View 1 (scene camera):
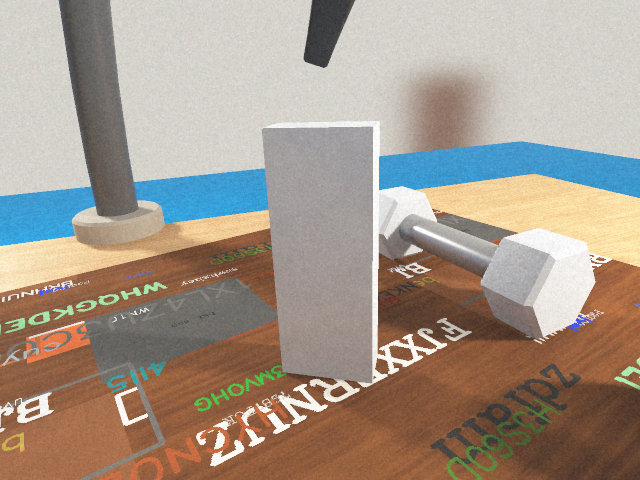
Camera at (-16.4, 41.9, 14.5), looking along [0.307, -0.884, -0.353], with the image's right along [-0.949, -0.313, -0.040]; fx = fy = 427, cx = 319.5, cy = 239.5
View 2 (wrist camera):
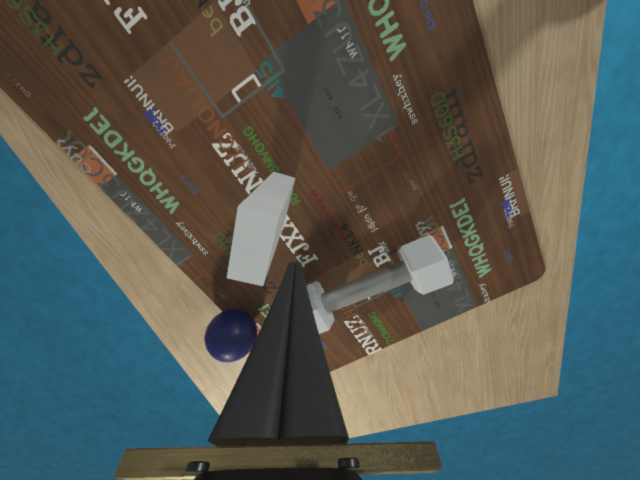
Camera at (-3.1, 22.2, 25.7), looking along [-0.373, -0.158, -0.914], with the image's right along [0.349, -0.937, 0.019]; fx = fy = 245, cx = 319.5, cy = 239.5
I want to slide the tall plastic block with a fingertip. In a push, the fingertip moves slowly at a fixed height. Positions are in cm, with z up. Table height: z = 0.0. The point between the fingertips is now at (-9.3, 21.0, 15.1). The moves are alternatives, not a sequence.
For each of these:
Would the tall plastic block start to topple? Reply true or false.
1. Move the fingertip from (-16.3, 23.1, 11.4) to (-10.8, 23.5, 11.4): true
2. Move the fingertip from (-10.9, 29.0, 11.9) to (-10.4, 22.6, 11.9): true
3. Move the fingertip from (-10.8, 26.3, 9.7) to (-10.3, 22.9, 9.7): true
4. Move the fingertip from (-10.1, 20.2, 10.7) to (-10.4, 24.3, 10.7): true
